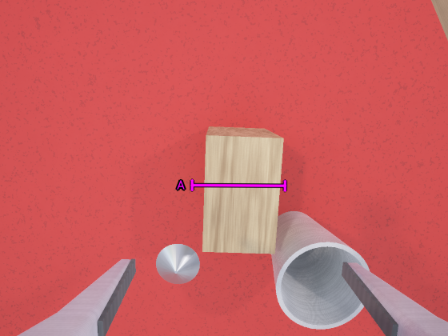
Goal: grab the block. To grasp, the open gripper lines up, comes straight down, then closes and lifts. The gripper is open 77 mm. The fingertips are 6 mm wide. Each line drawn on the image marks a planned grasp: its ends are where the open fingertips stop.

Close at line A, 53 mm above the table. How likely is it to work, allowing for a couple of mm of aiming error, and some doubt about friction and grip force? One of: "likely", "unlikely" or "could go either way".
likely
